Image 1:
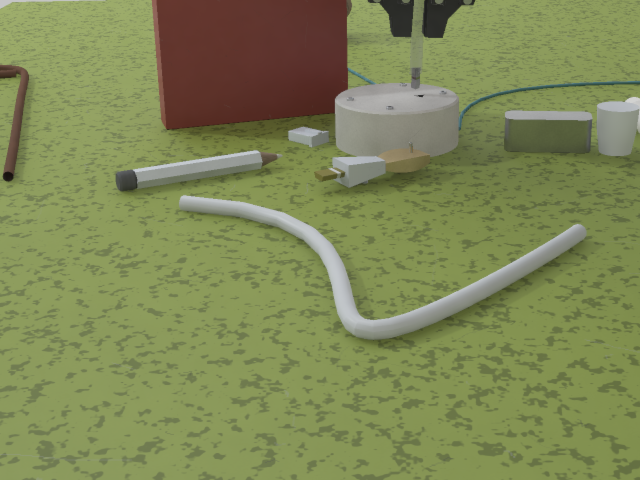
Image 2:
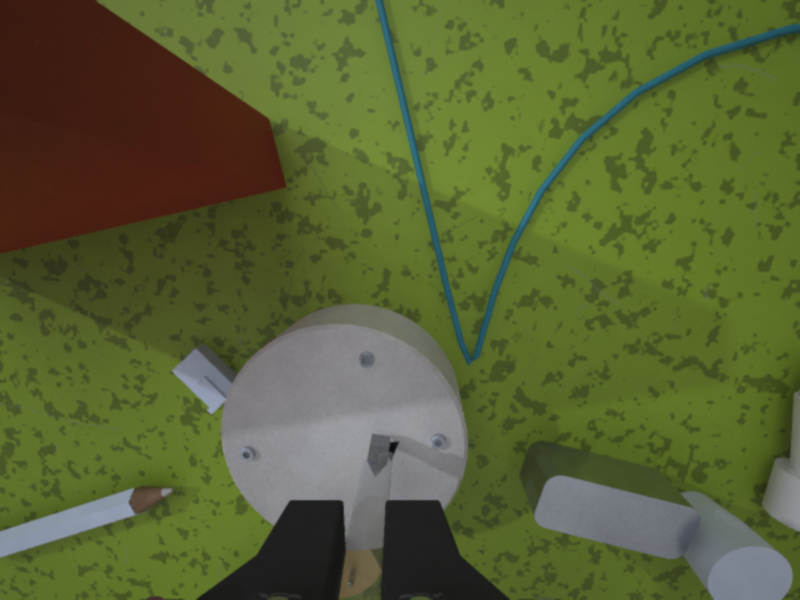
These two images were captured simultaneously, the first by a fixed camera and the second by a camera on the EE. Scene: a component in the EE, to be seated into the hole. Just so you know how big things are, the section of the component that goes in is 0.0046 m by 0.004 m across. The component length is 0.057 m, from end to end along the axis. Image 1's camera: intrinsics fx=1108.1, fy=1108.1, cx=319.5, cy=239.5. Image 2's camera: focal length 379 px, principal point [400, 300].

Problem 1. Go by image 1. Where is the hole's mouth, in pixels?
[420, 95]

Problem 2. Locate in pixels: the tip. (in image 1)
[415, 88]

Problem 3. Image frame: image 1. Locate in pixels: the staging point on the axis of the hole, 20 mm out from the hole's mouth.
[420, 59]

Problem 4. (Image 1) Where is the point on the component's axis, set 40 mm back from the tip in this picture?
[417, 14]

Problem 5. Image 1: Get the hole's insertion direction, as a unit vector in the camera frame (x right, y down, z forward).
[0.03, 0.93, 0.36]

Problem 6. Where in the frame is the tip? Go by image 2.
[380, 439]

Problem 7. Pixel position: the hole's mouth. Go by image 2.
[388, 448]

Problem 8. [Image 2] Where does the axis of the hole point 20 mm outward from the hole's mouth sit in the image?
[380, 503]

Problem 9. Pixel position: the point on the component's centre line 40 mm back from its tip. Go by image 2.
[357, 591]

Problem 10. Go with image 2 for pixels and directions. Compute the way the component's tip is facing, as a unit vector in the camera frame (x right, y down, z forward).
[0.04, -0.21, 0.98]

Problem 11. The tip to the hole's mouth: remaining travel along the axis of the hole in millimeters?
3.1 mm

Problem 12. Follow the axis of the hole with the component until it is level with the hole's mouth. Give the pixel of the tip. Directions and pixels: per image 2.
[382, 432]

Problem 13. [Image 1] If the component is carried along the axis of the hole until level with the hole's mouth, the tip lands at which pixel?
[415, 94]

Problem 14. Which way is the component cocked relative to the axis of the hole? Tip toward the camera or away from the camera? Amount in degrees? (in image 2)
toward, 0.3°

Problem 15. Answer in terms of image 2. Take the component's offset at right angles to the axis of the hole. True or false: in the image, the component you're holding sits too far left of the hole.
True

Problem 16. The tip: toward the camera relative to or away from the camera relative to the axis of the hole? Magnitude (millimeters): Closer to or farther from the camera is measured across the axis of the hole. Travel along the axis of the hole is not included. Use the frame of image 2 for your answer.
toward, 4.2 mm

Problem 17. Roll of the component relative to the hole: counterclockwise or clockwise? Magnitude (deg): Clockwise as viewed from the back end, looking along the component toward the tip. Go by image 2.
clockwise, 17.0°

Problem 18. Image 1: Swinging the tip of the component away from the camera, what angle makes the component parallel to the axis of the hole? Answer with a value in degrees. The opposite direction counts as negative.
-0.3

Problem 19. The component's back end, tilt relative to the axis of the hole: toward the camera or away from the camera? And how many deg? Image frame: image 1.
toward, 0.3°

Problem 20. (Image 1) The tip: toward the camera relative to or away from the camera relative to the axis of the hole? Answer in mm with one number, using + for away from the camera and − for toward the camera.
4.3

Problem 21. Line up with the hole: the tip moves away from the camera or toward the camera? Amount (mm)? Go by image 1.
toward, 4.3 mm
